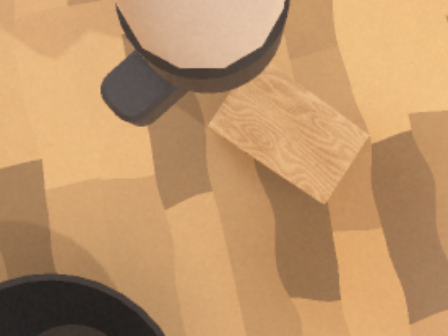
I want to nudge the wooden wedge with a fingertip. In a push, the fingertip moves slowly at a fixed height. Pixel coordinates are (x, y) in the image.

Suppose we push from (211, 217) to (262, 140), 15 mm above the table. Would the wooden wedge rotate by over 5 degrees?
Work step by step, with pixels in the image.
In the image, it goes mostly up.
The center of mass is at (274, 121).
The push's line passes through the center of mass.
Pushing up, through the center of mass, slides it with almost no turn.
Answer: No
